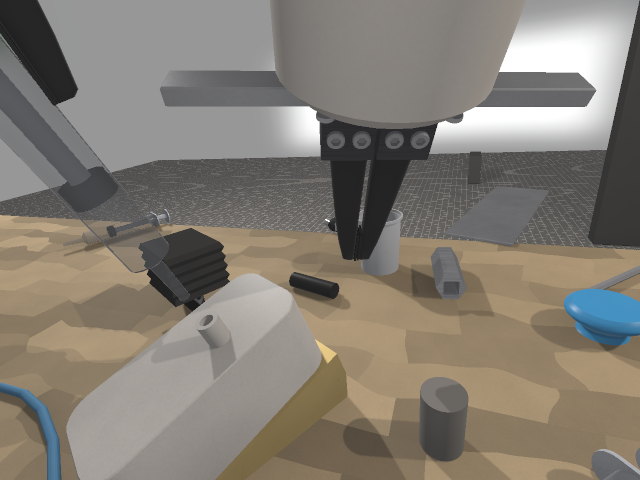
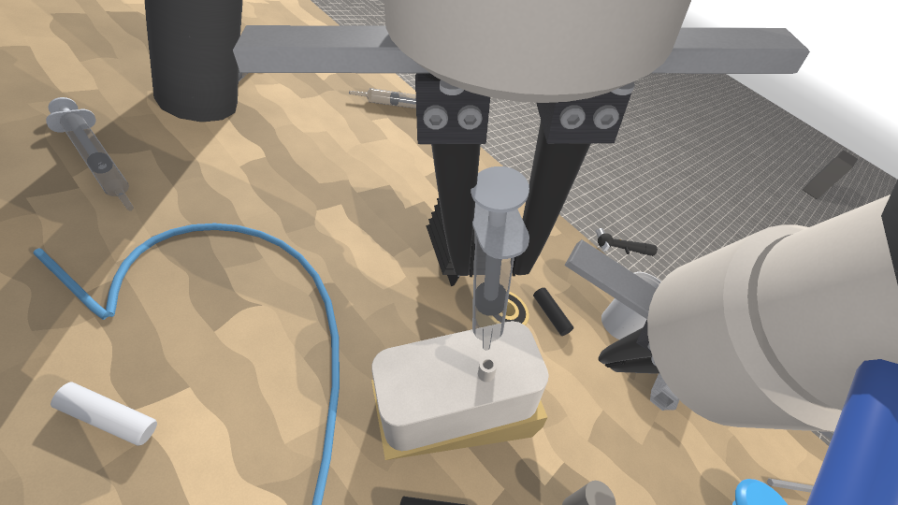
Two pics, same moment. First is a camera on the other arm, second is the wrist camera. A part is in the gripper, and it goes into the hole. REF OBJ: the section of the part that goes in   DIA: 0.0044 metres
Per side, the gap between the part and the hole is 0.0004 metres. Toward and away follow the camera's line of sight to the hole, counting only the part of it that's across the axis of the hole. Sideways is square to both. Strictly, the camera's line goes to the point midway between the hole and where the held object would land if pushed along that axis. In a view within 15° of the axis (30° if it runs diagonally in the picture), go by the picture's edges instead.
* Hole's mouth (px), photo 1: (206, 320)
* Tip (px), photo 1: (185, 297)
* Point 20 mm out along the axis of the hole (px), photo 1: (176, 280)
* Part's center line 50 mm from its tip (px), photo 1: (81, 180)
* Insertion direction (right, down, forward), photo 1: [0.31, 0.78, 0.55]
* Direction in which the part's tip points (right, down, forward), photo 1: [0.30, 0.71, 0.63]
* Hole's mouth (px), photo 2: (488, 364)
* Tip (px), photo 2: (486, 347)
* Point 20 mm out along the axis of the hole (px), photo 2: (491, 343)
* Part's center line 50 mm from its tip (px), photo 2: (490, 294)
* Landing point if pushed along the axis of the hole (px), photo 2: (484, 357)
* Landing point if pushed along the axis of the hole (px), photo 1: (200, 317)

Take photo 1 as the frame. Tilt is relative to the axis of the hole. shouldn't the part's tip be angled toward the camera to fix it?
yes

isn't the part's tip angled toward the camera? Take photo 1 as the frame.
no

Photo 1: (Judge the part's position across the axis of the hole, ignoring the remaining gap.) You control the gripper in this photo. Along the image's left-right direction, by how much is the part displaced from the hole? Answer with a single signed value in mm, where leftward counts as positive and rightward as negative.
+1.0 mm

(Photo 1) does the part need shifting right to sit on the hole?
yes

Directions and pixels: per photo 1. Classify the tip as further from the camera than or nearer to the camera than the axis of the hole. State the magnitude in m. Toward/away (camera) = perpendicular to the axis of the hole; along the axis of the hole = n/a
Further, 0.0036 m

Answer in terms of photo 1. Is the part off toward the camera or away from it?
away

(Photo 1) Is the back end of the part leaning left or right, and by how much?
Left, 4°

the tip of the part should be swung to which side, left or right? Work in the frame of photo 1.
left

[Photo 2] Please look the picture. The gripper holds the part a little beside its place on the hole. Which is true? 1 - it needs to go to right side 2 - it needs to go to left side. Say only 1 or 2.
1

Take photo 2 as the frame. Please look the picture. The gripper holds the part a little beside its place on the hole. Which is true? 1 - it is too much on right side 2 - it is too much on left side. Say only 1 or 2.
2

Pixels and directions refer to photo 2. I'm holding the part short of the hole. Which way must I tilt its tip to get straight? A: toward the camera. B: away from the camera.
A

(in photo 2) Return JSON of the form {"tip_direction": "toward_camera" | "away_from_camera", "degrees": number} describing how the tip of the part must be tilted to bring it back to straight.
{"tip_direction": "toward_camera", "degrees": 6}
